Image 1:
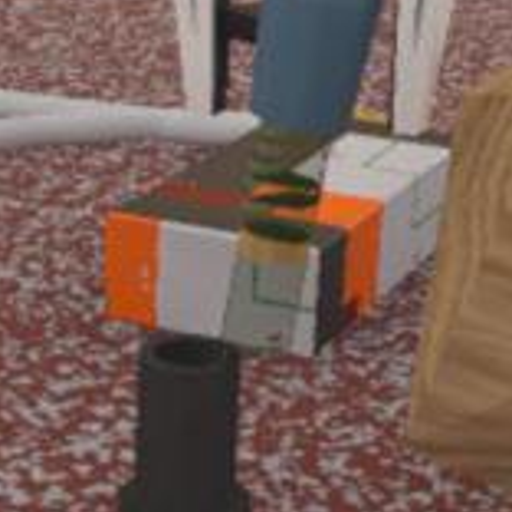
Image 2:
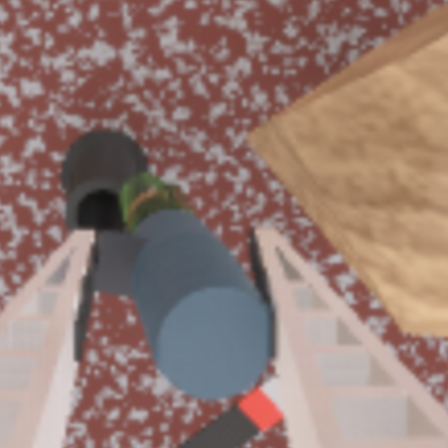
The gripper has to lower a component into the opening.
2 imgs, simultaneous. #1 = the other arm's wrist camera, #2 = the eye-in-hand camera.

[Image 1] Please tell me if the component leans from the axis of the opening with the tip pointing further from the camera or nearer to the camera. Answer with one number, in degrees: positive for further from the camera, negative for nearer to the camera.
-2.7
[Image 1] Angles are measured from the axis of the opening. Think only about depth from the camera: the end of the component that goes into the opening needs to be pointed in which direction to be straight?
Away from the camera
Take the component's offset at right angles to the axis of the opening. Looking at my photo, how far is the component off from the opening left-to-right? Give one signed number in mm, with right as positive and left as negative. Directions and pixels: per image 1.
+8.4 mm
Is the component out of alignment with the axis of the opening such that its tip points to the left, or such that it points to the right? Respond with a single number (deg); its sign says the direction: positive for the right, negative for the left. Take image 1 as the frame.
-7.9
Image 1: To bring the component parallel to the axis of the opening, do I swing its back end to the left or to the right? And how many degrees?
7.9° left
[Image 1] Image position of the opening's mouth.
(189, 352)
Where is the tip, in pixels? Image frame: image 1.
(254, 347)
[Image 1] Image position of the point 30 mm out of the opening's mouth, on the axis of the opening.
(198, 128)
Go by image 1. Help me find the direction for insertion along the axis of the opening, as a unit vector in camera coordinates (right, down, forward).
[-0.04, 0.92, 0.38]
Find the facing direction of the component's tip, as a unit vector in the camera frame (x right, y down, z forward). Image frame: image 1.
[-0.17, 0.93, 0.34]
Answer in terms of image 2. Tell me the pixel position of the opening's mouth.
(102, 214)
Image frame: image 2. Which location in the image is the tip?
(145, 198)
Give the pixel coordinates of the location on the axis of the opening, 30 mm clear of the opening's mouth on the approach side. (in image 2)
(96, 286)
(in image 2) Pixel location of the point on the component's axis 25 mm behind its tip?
(165, 239)
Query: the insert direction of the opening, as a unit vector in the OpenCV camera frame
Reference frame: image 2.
[-0.05, -0.21, 0.98]
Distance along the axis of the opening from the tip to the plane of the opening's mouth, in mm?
0.8 mm
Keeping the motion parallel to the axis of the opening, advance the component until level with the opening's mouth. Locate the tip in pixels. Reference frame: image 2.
(145, 196)
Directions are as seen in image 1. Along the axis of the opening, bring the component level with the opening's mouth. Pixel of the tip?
(253, 353)
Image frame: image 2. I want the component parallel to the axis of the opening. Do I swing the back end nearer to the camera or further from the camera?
Further
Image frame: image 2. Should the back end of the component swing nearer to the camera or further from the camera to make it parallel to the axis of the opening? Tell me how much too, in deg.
5.3° further
